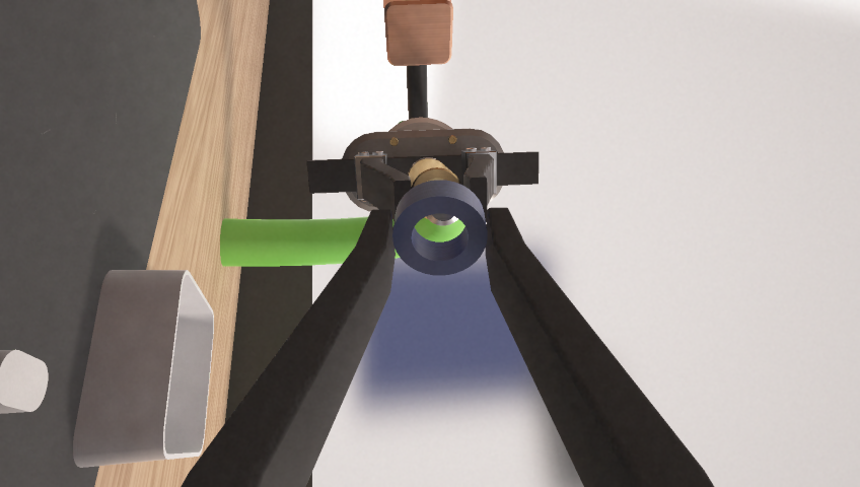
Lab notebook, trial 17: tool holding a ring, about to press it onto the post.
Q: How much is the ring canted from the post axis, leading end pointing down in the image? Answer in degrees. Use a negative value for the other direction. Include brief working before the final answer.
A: Leading end at (439, 219)
10 mm back along its center line: (439, 238)
If it were straight, that would be at (442, 226)
The difference has a component of 11.9 px down in the image
At about 3.46 px/mm, that's 11.9 / 3.46 = 3.4 mm
Its rear end leans asin(3.4 / 10) = 20° that way, so its leading end points up in the image
Final answer: -20
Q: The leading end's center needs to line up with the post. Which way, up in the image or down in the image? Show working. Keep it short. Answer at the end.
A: Leading end at (439, 219), post at (443, 207)
Gap along the axis ≈ 13.4 mm
Pushed straight on, it lands at (436, 211)
Its miss has a component of 4.7 px down in the image
Scale that way ≈ 3.01 px/mm
Offset = 4.7 / 3.01 = 1.6 mm
Final answer: up
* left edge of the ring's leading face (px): (395, 218)
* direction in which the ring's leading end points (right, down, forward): [0.01, -0.56, 0.83]
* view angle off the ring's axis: 31°
